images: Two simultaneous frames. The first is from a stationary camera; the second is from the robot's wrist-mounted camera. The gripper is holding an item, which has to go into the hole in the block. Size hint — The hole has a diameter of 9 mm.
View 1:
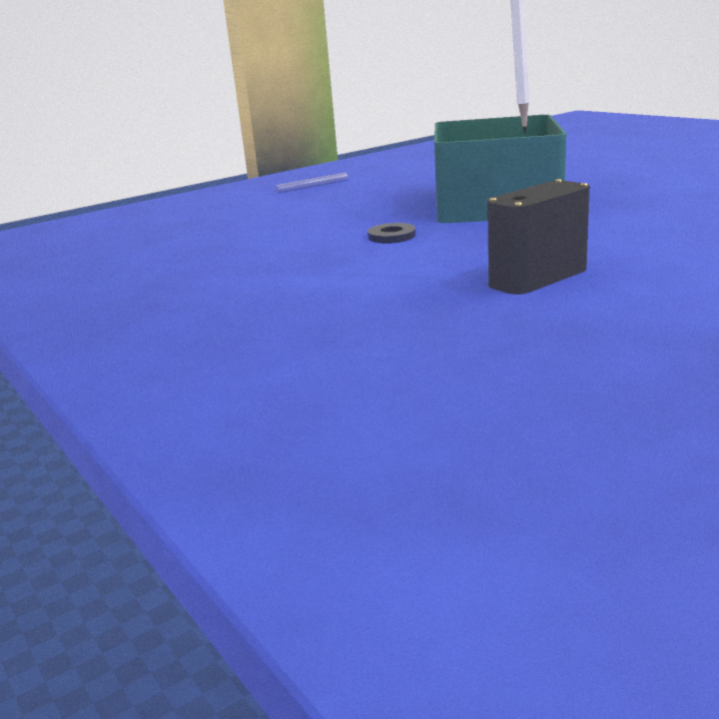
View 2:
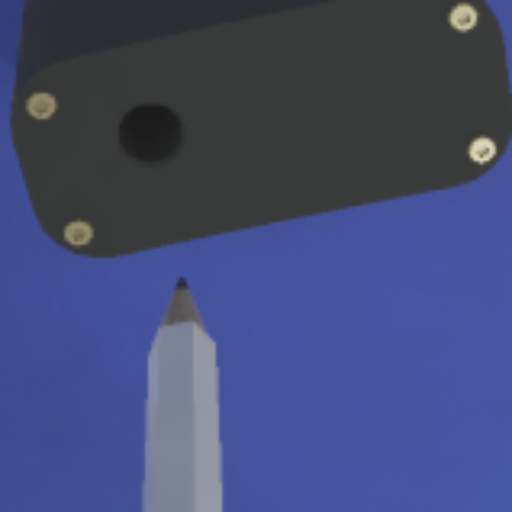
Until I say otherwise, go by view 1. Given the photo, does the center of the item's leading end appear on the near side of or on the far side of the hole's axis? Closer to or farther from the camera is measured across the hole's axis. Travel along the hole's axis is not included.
Near side

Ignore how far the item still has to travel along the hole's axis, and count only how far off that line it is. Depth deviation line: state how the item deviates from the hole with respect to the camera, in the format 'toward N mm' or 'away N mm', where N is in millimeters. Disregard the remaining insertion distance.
toward 1.3 mm

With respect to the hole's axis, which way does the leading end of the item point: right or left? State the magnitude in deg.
4 degrees right
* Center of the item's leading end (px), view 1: [525, 133]
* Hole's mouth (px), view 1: [518, 197]
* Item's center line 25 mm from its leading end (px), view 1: [522, 89]
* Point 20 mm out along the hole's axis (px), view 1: [518, 164]
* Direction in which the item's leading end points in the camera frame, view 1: [0.14, 0.91, 0.40]
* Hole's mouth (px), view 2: [150, 134]
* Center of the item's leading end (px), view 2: [181, 279]
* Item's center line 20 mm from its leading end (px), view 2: [182, 360]
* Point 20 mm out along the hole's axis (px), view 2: [156, 193]
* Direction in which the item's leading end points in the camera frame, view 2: [0.06, -0.59, 0.81]
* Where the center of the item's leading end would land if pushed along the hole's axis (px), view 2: [166, 154]
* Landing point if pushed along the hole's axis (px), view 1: [524, 197]
